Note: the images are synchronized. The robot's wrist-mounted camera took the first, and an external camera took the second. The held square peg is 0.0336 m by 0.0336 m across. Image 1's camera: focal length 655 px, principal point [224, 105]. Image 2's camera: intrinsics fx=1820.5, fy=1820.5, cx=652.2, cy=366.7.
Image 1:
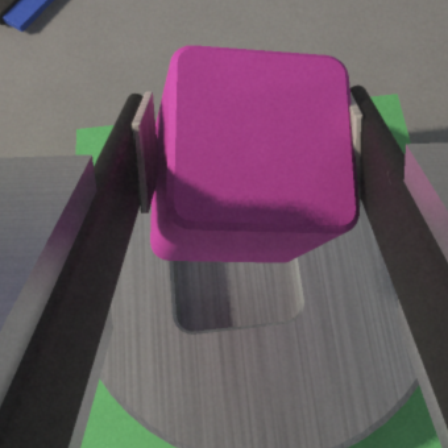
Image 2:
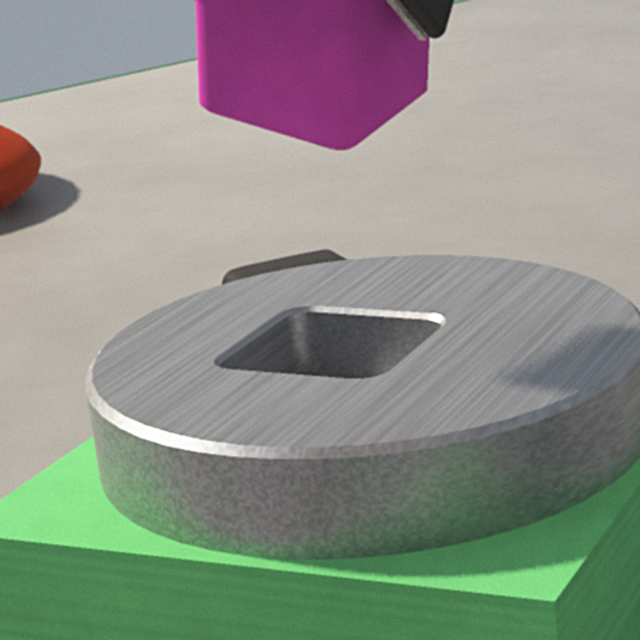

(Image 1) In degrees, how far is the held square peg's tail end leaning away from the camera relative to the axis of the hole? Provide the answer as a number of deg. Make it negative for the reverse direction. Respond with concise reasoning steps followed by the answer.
Leading end at [225, 188]
30 mm back along its center line: [253, 149]
If it were straight, that would be at [218, 127]
The difference has a component of 24.2 px closer to the camera
At about 4.73 px/mm, that's 24.2 / 4.73 = 5.1 mm
Its tail end leans asin(5.1 / 30) = 10° that way, so its leading end points farther from the camera
Answer: -10
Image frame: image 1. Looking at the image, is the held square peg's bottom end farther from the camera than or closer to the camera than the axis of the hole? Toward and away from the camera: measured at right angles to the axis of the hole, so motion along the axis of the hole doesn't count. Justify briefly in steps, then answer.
Image 1: leading end at [225, 188], hole at [233, 263]
Image 2: leading end at [315, 100], hole at [332, 340]
Let g be the gap along the axis, d the offset away from image 1's camera, and s the offset to the right in image 1
s ≈ 0.2 mm
In image 1 it looks 16.9 mm out along the axis: 0.28 g + 0.96 d = 16.9
In image 2 it looks 46.1 mm out along the axis: 0.94 g + 0.3 d - 0.16 s = 46.1
Solving: g = 47.9 mm, d = 3.6 mm
Answer: farther
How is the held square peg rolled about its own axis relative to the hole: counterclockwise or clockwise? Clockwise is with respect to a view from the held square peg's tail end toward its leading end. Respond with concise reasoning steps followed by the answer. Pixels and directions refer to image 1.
Across its leading end, its midline runs from [157, 185] to [291, 190]
Matched to the hole, that would run from [157, 191] to [290, 185]
So it's rolled about 5° clockwise
Answer: clockwise
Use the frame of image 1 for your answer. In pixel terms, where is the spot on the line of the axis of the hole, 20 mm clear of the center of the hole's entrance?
[230, 241]
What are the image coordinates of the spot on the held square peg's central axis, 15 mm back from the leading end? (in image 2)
[316, 27]
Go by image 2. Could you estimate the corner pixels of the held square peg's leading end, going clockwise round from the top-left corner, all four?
[199, 109], [288, 51], [426, 91], [345, 153]
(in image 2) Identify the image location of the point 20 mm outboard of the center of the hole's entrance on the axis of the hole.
[321, 244]
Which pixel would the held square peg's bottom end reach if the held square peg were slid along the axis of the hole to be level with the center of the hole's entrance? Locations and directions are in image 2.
[341, 334]
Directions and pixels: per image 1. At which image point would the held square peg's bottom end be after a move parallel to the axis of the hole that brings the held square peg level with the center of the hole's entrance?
[232, 251]
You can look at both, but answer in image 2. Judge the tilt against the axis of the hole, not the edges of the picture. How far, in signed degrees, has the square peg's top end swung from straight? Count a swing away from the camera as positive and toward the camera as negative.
-14°
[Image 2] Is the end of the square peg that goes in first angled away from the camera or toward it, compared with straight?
away
